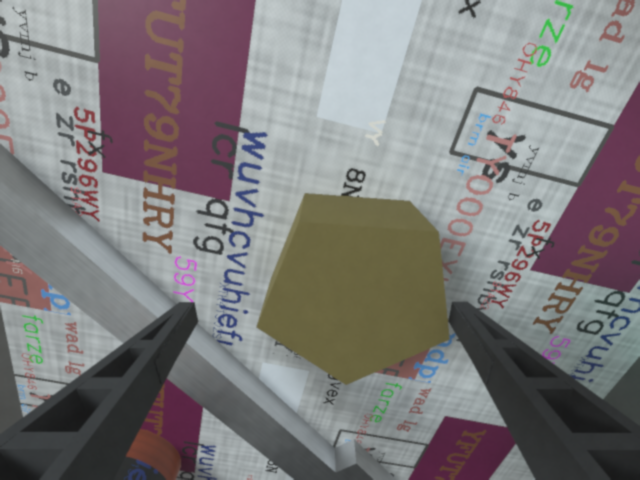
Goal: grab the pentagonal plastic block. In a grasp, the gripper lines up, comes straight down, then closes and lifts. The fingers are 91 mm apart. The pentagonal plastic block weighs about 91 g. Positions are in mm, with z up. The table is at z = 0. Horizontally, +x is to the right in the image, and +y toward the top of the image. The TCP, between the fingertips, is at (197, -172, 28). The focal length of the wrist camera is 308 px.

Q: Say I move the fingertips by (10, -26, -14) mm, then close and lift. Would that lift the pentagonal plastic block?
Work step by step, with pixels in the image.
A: Open fingertips: (241, 341) and (450, 341)
Their height above the table: 13 mm
Way in: clear.
The fingers overlap it by 20 mm from their tips.
They meet a corner or a slope.
That's too steep for friction to hold.
Answer: No

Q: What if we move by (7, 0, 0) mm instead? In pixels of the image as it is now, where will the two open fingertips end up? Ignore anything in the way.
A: (217, 312) and (470, 311)

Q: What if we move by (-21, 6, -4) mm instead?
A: (142, 290) and (391, 289)

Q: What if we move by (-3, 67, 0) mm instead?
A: (146, 109) and (479, 107)

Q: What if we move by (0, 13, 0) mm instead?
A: (191, 281) and (456, 280)

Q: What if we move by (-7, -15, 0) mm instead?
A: (184, 344) and (424, 344)
